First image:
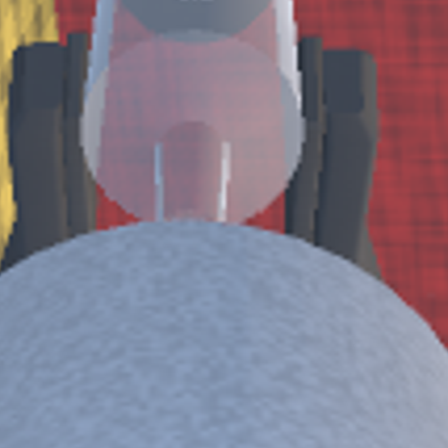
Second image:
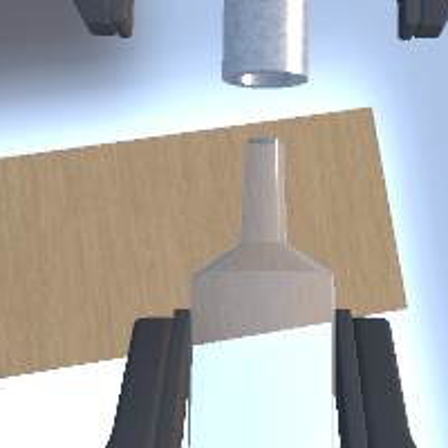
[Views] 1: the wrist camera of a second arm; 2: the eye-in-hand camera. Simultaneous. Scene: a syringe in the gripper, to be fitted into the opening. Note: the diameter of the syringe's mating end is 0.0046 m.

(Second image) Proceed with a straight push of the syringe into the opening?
Yes. It's lined up and straight, so slide it straight in.
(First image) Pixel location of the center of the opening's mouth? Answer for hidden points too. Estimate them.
(189, 298)
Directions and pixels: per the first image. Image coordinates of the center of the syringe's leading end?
(190, 239)
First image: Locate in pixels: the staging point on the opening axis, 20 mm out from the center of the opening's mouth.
(192, 128)
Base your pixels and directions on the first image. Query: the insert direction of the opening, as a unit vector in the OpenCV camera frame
[0.00, 0.27, -0.96]
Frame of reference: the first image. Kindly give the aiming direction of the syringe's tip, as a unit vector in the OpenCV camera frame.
[0.00, 0.27, -0.96]
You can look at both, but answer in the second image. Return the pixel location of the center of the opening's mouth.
(265, 79)
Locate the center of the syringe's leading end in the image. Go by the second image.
(264, 141)
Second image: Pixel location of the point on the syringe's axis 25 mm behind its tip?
(261, 404)
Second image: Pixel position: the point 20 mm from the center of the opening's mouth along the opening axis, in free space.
(263, 280)
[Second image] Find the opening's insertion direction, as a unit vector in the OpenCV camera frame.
[0.00, -0.96, 0.29]
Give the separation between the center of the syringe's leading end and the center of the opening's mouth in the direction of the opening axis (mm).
6 mm
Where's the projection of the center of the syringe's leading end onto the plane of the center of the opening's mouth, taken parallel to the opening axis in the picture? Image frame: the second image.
(265, 79)
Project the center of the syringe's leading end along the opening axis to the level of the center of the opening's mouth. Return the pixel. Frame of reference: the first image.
(189, 298)
